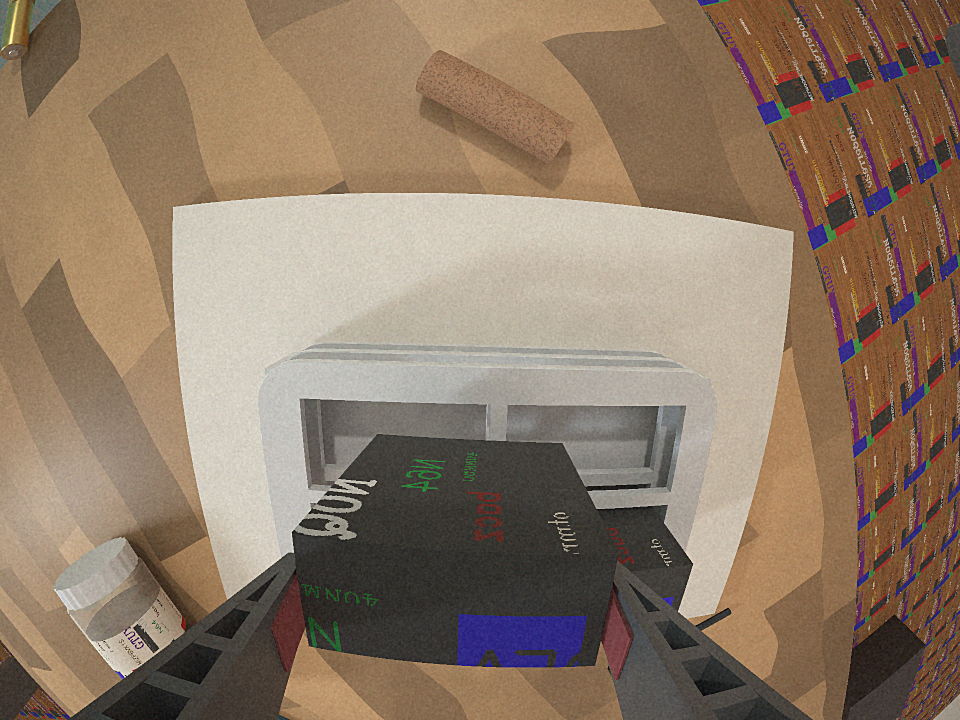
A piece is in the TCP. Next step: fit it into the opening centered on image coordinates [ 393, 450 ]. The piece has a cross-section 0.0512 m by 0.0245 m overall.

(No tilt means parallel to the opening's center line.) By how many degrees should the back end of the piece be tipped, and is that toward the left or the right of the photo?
4°, toward the right.
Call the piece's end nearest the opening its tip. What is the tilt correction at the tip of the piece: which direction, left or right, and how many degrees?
Left, 4°
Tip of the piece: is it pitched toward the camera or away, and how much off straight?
Away, 5°
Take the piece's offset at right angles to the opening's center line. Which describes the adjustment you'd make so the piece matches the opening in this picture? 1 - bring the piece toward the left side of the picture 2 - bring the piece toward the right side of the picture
1
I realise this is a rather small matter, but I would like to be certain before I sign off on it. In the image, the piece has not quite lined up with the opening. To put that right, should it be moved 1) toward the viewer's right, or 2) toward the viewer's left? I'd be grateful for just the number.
2
